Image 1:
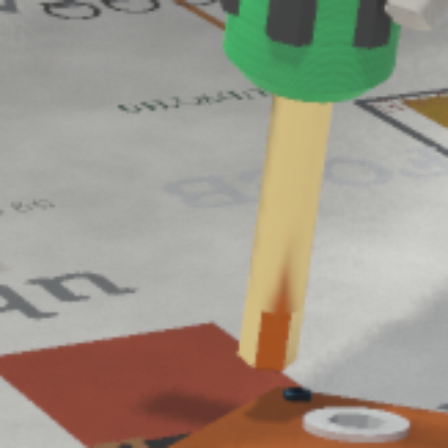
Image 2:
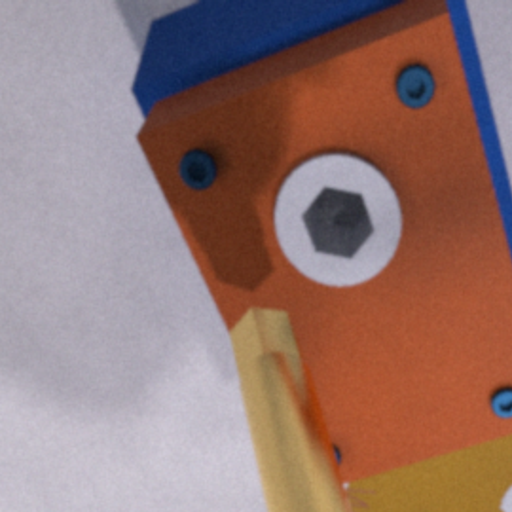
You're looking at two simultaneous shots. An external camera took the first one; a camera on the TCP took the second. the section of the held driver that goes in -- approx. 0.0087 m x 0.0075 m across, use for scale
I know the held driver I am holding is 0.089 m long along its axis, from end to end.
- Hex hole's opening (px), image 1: (356, 420)
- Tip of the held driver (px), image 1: (267, 359)
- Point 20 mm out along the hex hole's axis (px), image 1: (365, 287)
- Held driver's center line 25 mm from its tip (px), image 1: (288, 207)
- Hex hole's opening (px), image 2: (338, 223)
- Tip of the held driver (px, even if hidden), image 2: (263, 334)
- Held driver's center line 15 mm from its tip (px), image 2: (282, 409)
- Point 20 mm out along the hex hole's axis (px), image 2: (332, 290)
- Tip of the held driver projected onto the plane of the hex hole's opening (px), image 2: (269, 304)
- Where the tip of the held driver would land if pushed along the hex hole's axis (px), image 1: (263, 418)

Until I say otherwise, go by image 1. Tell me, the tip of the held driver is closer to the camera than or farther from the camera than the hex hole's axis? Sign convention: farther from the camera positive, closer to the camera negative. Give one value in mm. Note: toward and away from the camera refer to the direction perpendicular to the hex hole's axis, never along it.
-2

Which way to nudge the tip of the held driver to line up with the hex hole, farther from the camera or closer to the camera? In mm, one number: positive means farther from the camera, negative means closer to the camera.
2

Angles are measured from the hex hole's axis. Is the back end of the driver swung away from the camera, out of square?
No

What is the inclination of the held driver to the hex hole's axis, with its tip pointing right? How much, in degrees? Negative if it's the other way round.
-4

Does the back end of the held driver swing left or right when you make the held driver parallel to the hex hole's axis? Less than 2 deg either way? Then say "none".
Left

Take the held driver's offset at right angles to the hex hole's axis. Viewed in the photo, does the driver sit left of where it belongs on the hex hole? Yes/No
Yes

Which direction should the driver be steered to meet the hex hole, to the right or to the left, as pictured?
It should be steered to the right.
